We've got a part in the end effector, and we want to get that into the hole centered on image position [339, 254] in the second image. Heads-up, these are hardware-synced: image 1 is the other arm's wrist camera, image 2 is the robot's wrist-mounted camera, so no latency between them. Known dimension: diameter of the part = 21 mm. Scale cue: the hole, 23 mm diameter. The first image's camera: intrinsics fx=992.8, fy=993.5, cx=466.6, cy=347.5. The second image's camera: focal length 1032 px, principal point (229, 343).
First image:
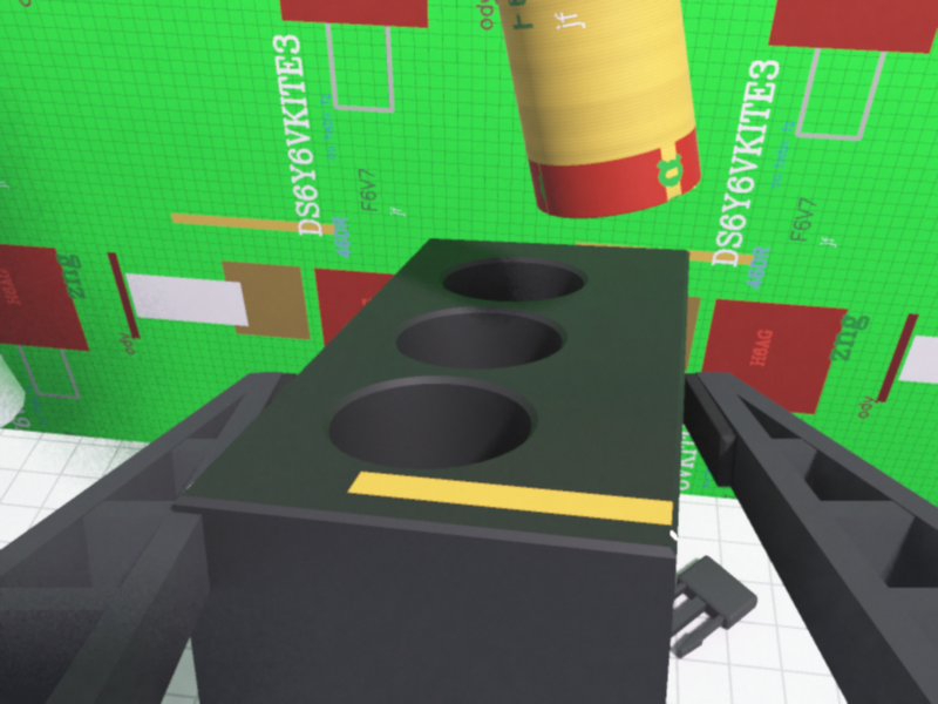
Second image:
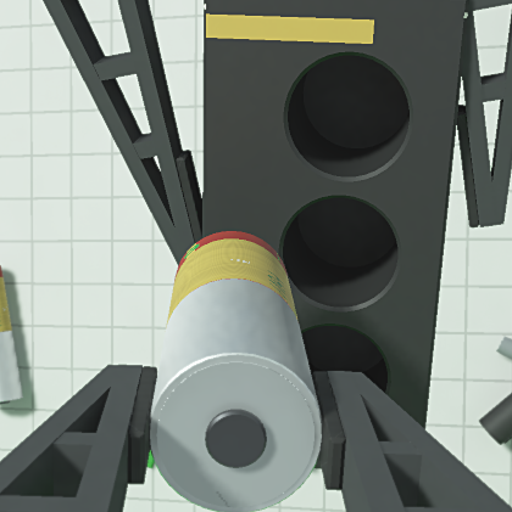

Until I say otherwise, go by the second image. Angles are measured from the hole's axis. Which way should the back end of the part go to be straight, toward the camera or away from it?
Away from the camera, by 9°.
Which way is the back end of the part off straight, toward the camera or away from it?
Toward the camera, by 9°.
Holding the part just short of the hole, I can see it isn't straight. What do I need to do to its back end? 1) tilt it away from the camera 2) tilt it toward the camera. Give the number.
1
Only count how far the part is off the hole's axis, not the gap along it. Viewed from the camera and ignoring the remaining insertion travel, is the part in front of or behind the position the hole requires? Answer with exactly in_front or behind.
behind
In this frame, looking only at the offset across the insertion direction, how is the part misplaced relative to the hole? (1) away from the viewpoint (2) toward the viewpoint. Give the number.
1
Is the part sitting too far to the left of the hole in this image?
Yes
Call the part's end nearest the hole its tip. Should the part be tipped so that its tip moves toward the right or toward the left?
Its tip should move toward the right.
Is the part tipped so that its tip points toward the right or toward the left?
Its tip points toward the left.
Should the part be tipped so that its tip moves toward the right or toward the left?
Its tip should move toward the right.
